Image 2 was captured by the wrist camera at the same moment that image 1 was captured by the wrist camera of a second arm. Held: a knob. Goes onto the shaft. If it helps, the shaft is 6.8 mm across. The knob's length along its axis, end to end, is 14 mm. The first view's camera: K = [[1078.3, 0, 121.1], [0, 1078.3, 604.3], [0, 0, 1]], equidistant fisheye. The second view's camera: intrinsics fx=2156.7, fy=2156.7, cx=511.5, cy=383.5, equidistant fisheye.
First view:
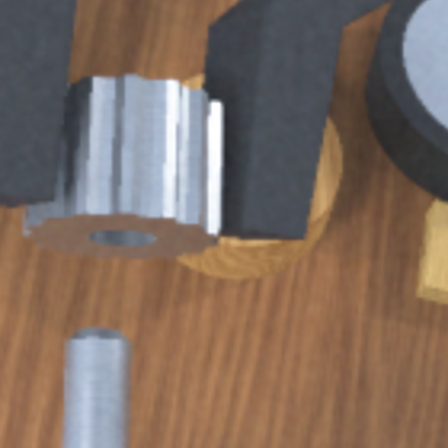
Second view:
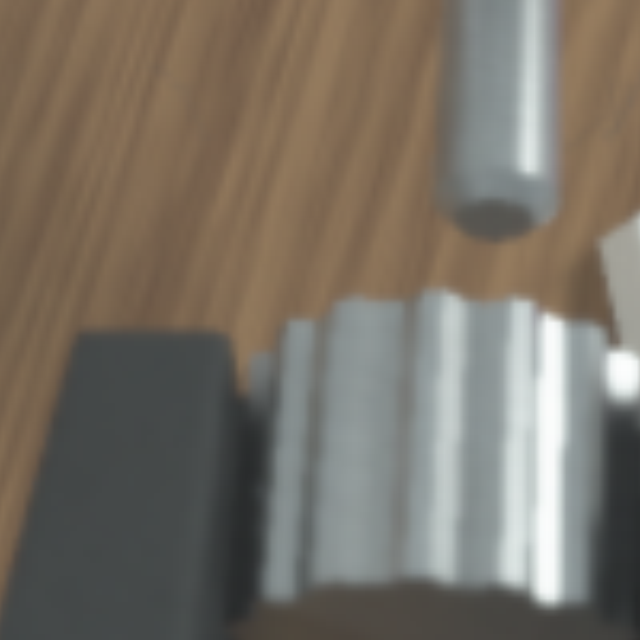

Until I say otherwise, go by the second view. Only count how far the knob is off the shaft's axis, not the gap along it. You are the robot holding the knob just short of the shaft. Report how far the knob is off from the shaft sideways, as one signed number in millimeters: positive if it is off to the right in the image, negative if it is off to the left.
-2.2 mm
